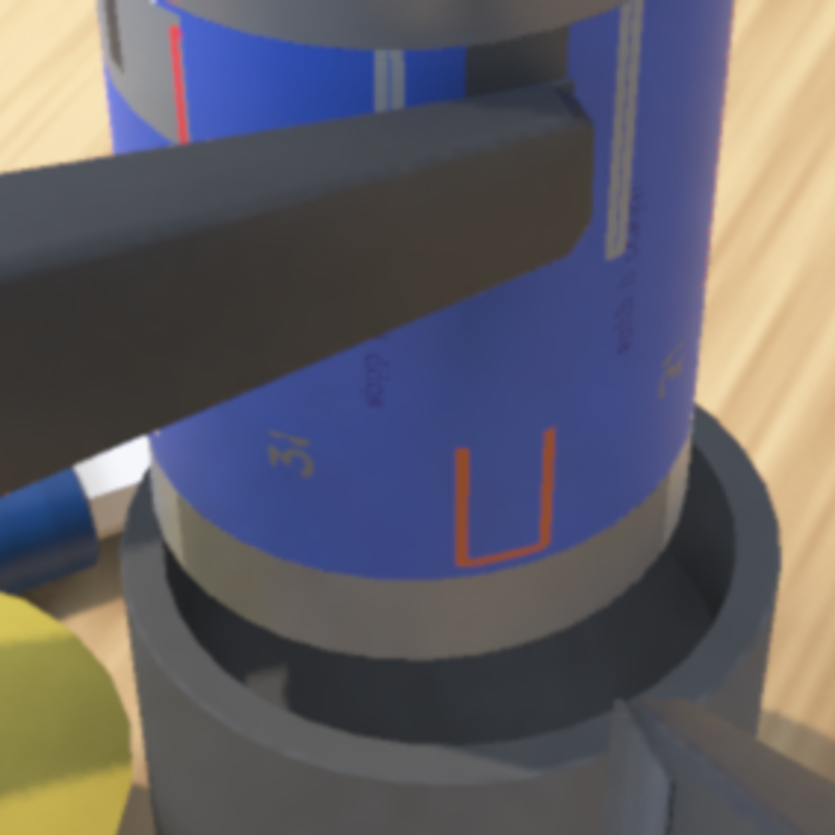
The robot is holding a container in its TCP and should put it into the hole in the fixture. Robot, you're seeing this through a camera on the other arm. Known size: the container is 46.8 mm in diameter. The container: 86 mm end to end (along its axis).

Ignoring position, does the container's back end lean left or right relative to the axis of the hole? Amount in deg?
0°

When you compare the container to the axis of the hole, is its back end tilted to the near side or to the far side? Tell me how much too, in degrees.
0°

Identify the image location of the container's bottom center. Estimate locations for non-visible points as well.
[416, 483]

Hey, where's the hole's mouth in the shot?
[446, 532]

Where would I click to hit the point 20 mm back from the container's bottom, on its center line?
[414, 305]

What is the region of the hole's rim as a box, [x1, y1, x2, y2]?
[164, 350, 736, 744]

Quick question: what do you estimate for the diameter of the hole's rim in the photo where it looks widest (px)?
572

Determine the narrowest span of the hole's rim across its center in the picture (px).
393

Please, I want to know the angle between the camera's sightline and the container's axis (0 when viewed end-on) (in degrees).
48

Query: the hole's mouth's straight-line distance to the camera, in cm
22.4 cm

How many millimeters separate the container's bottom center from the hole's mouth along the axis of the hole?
6 mm

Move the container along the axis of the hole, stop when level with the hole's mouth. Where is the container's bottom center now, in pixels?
[416, 535]
